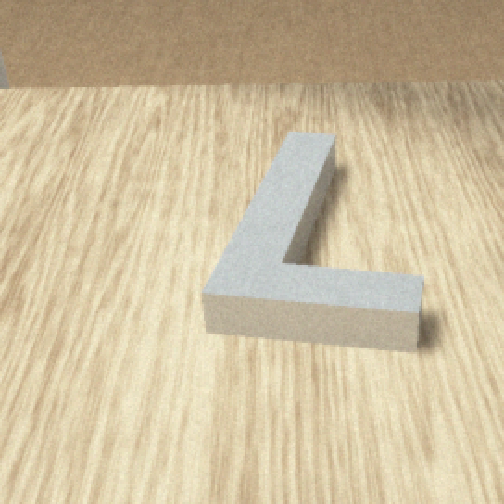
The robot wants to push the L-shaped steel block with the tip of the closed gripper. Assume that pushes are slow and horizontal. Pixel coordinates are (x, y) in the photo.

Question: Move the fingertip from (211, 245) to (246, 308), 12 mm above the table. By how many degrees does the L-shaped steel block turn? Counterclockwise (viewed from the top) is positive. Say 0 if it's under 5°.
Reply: 12
